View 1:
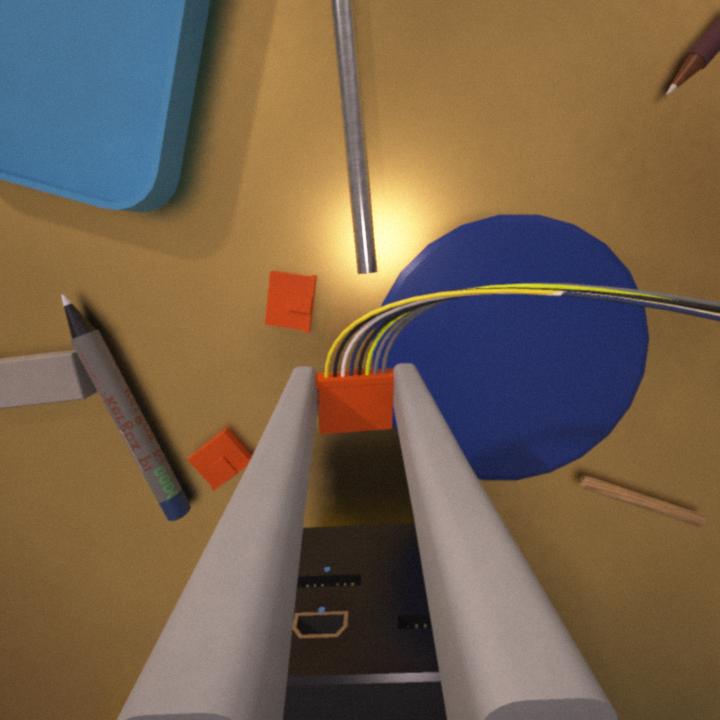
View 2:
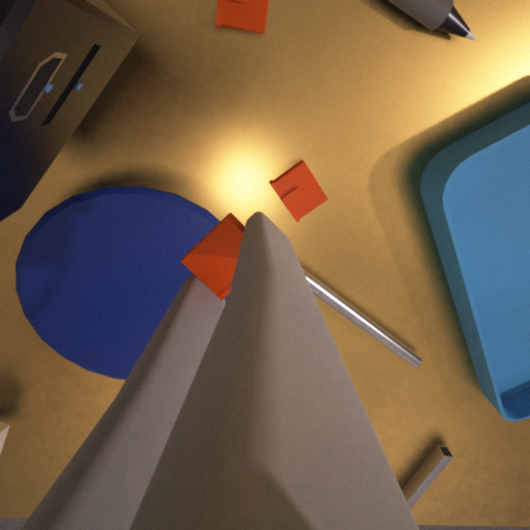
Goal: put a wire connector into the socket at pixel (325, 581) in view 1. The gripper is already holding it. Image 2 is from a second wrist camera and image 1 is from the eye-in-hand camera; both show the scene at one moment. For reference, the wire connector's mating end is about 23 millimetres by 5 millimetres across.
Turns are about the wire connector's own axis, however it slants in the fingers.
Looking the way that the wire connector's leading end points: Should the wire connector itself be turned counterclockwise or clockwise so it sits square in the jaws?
Clockwise

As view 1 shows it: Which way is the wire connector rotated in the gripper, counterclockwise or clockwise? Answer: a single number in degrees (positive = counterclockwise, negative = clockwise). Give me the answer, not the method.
7

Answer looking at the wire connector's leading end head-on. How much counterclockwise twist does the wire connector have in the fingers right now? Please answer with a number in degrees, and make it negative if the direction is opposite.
-7

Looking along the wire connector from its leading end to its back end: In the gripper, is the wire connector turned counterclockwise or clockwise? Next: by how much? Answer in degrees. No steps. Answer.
Clockwise, 7 degrees
